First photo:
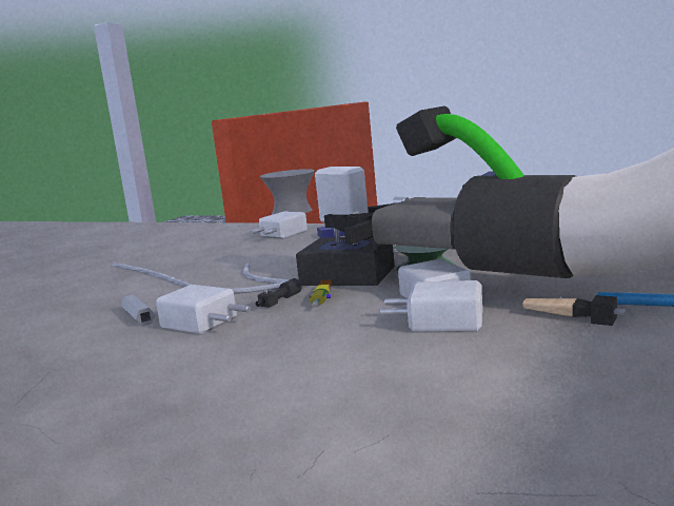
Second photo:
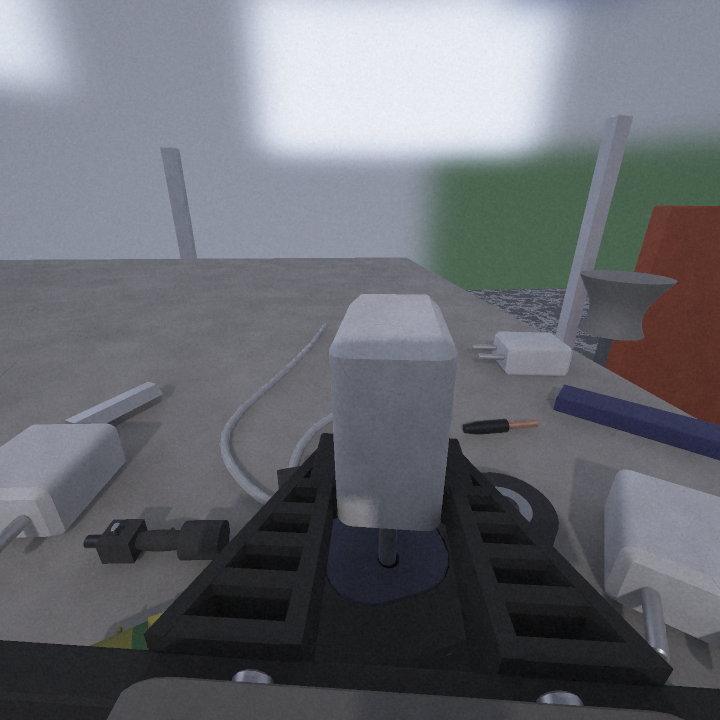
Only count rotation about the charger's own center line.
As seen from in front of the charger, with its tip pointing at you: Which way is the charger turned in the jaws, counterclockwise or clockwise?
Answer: Counterclockwise
